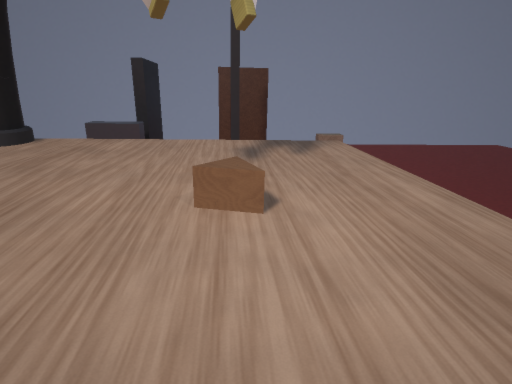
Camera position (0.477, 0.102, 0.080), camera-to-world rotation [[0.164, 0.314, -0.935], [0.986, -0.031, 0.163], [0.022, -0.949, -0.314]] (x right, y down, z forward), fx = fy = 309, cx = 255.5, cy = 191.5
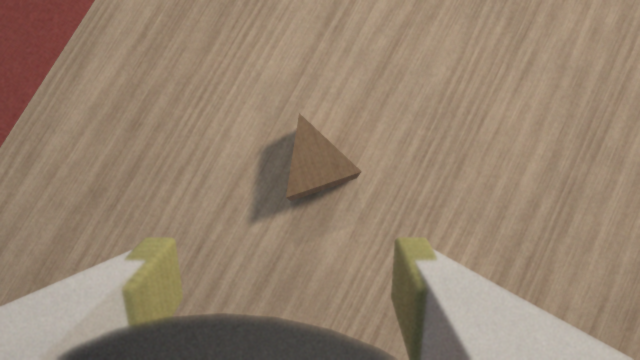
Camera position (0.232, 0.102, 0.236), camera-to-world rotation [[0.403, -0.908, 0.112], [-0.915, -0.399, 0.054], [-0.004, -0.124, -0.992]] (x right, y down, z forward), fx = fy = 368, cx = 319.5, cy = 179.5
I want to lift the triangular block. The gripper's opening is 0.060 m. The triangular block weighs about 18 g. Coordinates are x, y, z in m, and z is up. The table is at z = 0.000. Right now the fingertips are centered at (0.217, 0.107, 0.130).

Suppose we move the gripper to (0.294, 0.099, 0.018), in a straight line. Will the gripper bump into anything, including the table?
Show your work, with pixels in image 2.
Path of the gripper's tip: (286, 269) to (367, 133)
Height above the table: 0.130 m to 0.018 m
After 0.118 m, a finger hits the triangular block at (306, 159).
Answer: Yes

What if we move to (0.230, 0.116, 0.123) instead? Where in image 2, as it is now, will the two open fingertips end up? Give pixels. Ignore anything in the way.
(181, 214) and (376, 214)

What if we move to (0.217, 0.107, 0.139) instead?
(167, 273) and (398, 273)

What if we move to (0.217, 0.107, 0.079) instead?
(226, 255) and (369, 255)

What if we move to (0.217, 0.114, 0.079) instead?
(211, 246) and (353, 246)
